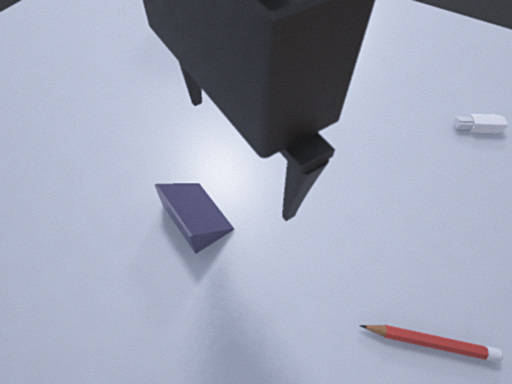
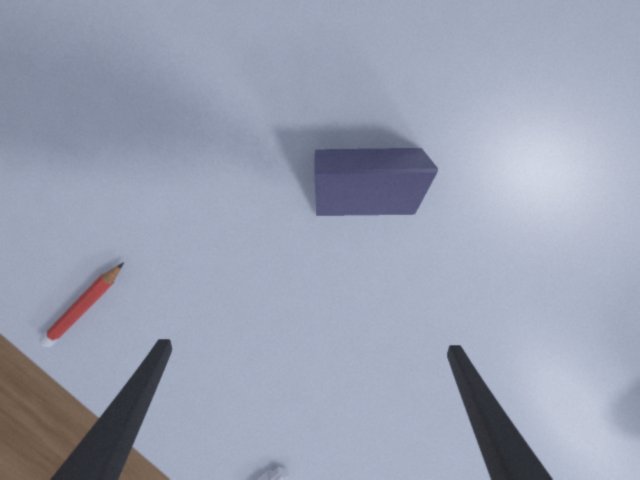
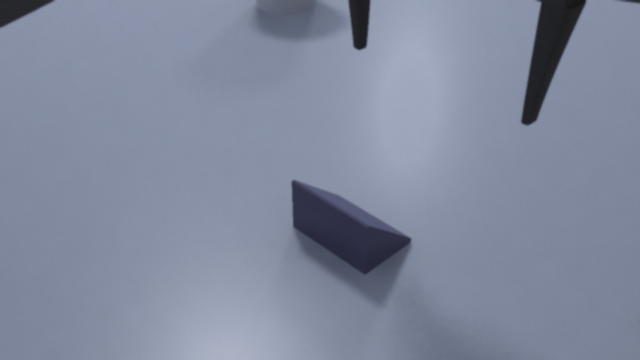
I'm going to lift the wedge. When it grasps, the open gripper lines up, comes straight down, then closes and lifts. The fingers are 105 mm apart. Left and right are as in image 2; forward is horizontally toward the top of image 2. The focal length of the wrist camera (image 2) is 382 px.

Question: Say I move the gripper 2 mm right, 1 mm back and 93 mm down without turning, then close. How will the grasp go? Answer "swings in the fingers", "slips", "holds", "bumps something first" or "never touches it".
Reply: never touches it
